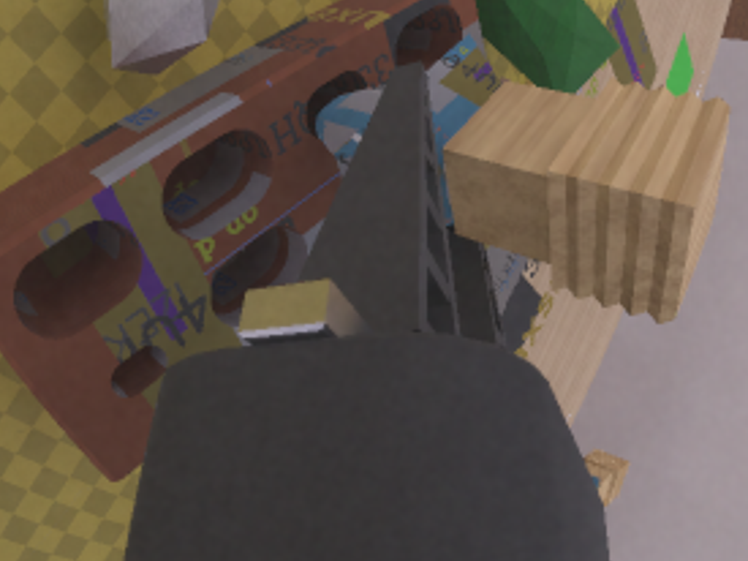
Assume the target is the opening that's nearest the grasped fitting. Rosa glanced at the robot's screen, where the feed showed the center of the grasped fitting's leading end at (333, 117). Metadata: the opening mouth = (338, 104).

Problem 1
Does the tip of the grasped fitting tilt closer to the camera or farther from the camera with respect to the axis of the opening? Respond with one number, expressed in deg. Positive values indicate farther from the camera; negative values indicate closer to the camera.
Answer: -8
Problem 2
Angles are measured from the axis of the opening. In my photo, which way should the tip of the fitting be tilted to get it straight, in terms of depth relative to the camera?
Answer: Away from the camera
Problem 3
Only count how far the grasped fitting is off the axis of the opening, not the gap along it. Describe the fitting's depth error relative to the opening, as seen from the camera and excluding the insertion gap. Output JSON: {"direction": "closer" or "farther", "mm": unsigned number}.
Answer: {"direction": "closer", "mm": 1.4}
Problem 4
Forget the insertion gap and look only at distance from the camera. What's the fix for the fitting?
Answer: Move it away from the camera.
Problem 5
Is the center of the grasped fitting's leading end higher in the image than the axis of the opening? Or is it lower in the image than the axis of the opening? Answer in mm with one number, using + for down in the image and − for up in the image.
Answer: 3.3
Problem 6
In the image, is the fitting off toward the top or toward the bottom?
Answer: Bottom
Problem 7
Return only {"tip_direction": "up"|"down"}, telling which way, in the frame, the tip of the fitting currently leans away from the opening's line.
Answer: {"tip_direction": "up"}
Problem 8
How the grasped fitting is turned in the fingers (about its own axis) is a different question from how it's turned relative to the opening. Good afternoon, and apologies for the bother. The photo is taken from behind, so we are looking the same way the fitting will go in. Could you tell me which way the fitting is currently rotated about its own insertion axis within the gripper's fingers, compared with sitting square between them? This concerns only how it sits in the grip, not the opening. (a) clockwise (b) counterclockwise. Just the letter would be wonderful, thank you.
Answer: a
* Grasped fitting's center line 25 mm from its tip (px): (415, 139)
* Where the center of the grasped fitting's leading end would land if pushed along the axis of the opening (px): (331, 116)
